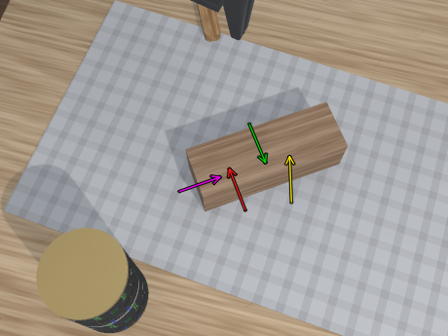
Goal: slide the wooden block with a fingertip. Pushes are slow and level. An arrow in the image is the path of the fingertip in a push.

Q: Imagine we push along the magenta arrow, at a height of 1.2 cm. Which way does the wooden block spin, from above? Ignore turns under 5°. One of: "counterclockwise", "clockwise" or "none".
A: none
